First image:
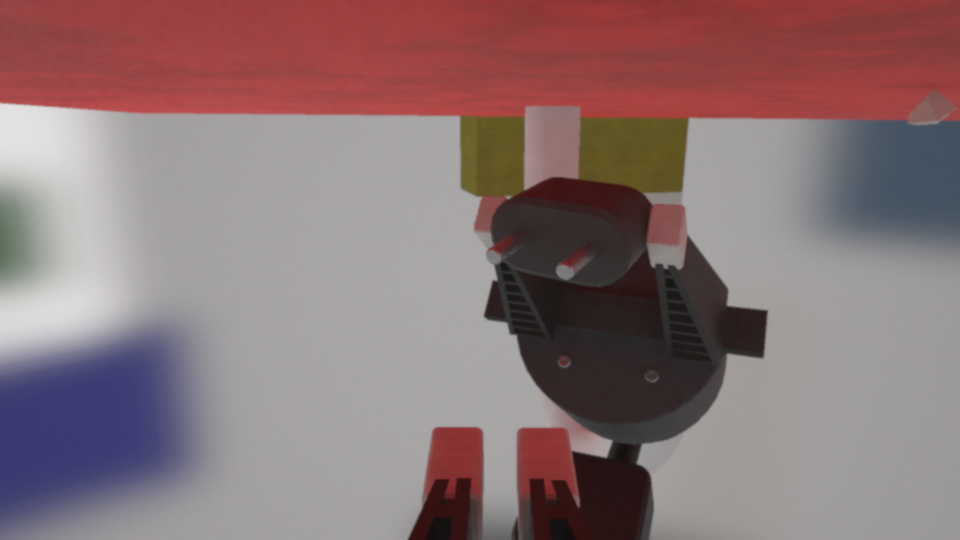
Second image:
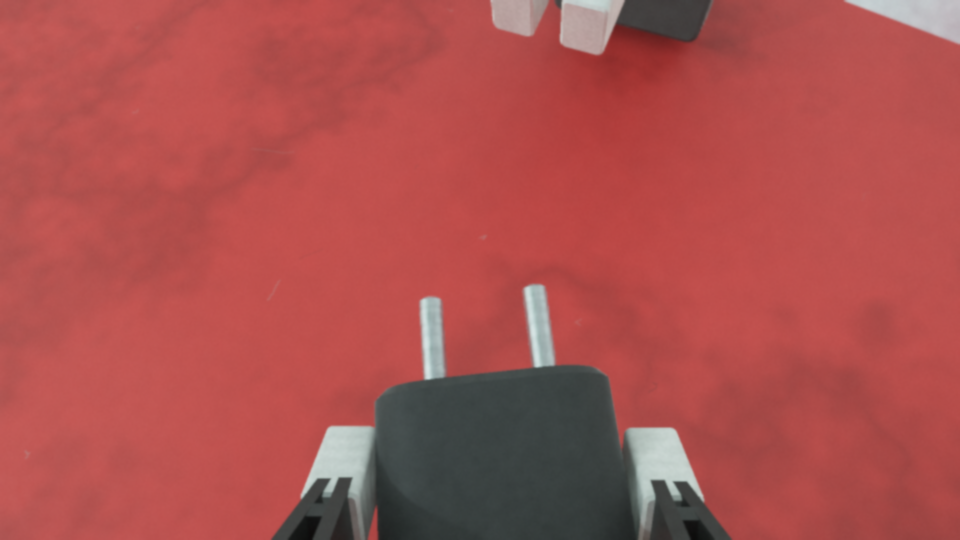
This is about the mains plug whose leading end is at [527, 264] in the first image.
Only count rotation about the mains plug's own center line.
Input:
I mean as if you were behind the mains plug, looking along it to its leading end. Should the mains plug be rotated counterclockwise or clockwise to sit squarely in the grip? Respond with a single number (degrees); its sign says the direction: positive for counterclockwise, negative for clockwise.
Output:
-4
